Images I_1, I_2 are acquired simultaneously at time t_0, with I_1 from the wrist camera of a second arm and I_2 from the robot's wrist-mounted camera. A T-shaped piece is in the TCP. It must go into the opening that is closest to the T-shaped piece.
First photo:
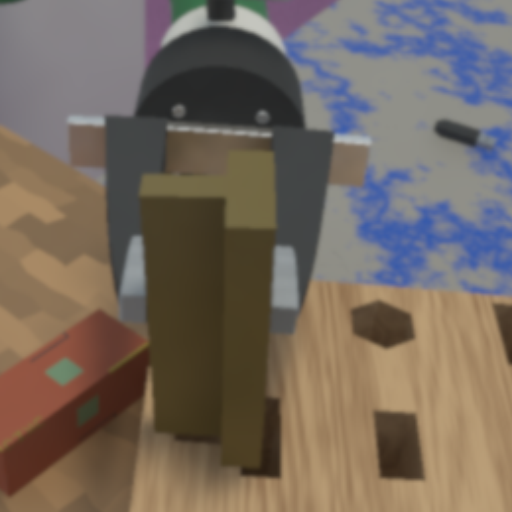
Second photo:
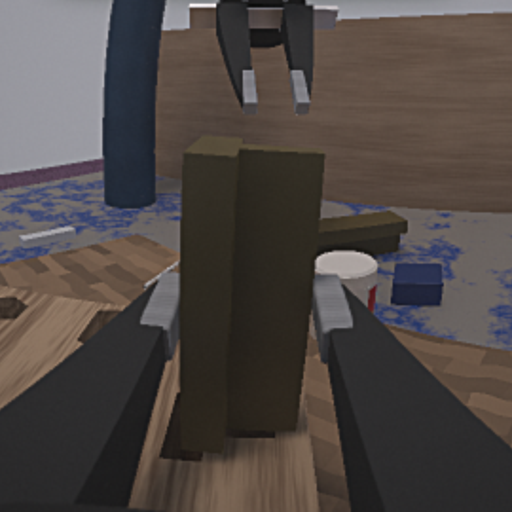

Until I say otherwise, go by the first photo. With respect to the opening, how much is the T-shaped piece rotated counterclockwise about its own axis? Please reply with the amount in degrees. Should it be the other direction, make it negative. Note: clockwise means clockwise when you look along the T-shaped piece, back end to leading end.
0.0
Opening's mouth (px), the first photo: (228, 433)
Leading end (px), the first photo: (208, 423)
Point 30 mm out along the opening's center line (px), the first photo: (235, 376)
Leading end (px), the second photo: (242, 420)
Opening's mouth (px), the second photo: (221, 426)
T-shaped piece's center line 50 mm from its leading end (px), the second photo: (248, 310)
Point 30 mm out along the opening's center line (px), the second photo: (217, 368)
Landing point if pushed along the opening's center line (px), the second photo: (242, 427)
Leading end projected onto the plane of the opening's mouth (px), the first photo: (207, 431)
